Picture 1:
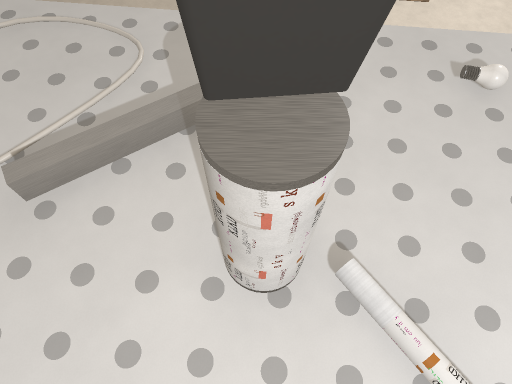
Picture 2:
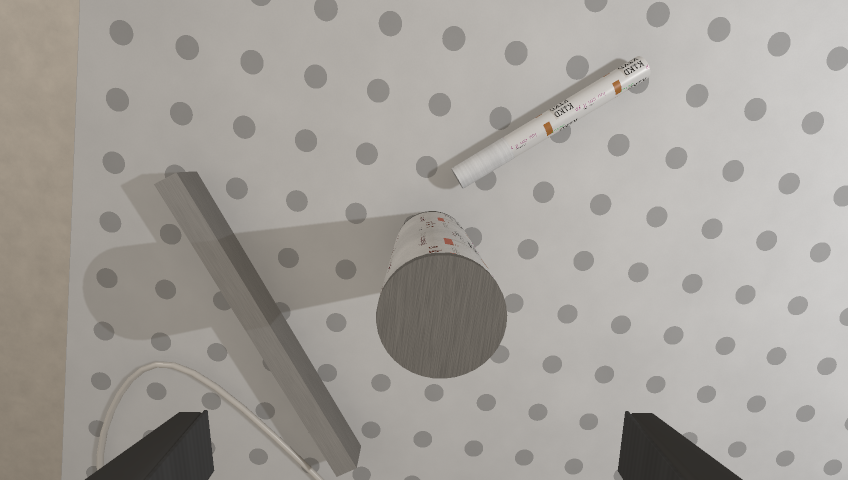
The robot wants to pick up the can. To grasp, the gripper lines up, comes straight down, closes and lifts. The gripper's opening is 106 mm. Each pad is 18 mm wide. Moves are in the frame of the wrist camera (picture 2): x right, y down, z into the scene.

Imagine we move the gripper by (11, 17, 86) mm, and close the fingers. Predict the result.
The fingers miss it, and close on air.
